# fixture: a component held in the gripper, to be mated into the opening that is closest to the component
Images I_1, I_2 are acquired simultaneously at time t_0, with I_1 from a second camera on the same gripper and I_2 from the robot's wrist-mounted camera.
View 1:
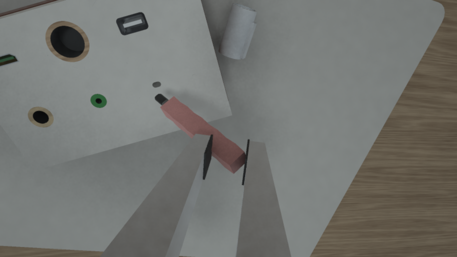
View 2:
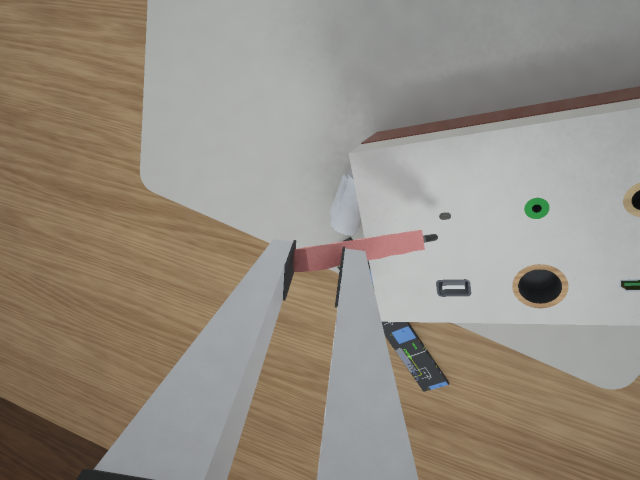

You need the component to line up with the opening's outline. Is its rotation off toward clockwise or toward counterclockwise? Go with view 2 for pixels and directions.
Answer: It's off toward counterclockwise.

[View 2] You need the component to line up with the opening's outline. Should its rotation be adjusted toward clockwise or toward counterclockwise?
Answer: It should be adjusted toward clockwise.
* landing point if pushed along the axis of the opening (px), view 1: (160, 81)

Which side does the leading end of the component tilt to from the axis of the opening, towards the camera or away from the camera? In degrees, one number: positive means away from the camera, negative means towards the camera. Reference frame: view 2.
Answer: 5

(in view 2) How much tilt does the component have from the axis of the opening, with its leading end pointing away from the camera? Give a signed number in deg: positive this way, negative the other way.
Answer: 5
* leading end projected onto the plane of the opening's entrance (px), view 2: (439, 219)

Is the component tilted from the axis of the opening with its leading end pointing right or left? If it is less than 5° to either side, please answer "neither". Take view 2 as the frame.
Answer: right

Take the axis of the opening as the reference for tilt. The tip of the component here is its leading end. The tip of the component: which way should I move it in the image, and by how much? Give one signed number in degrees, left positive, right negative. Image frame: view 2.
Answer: 34°
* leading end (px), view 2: (434, 237)
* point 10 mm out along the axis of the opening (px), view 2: (443, 223)
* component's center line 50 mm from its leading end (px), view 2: (343, 252)
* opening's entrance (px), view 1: (156, 84)
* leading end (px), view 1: (157, 96)
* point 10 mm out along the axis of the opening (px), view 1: (155, 90)
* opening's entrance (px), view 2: (445, 216)

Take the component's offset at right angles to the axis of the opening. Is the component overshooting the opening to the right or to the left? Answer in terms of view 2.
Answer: left

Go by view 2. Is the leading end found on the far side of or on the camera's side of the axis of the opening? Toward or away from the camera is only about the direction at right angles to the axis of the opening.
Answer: far side

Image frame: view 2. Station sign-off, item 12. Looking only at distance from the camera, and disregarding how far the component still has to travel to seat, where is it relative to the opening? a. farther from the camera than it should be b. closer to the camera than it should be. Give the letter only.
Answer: a

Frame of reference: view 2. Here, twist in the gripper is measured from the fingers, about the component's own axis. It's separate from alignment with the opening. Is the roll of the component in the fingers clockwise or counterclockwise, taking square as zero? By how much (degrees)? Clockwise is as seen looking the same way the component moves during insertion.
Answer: counterclockwise, 24°

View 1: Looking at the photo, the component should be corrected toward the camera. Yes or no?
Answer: No

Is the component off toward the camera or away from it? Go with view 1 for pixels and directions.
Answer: toward

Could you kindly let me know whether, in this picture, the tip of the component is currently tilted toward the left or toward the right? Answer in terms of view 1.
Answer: The tip is tilted toward the left.

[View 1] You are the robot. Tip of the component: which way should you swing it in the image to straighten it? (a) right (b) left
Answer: a
